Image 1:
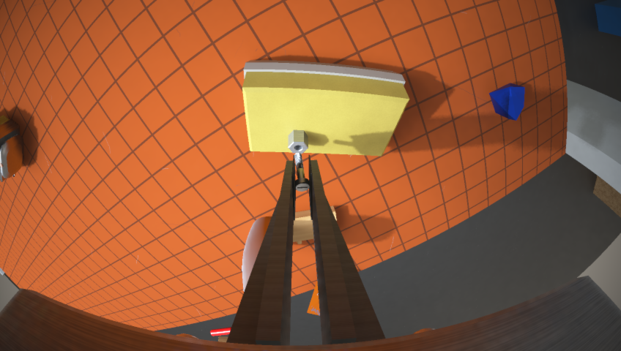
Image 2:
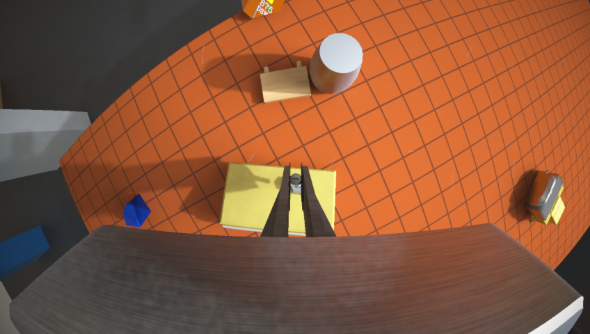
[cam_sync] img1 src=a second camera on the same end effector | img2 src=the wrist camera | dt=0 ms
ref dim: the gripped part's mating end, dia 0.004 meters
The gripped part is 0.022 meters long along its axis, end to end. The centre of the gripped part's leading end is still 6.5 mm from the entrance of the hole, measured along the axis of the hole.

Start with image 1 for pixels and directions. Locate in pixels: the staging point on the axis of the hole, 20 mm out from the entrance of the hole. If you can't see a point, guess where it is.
[298, 177]
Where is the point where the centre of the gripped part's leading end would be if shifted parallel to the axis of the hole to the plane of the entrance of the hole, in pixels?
[298, 146]
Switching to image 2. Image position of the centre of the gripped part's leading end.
[298, 185]
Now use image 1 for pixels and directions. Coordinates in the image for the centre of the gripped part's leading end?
[298, 154]
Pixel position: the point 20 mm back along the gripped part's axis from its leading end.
[302, 183]
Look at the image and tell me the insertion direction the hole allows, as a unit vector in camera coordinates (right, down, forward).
[-0.03, -0.84, 0.54]
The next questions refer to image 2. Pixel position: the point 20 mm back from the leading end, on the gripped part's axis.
[295, 179]
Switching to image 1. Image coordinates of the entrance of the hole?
[298, 148]
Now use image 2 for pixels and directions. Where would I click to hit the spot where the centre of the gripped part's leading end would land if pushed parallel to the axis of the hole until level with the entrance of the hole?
[297, 187]
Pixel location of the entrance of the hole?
[297, 184]
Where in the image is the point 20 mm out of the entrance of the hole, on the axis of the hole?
[298, 177]
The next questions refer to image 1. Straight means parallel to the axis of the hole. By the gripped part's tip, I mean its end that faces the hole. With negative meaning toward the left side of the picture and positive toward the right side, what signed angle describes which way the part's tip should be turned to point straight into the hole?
+5°
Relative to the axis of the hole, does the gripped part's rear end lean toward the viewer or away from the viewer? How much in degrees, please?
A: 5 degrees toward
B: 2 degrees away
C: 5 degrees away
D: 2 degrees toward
A
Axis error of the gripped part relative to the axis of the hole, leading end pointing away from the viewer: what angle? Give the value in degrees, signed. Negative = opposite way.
5
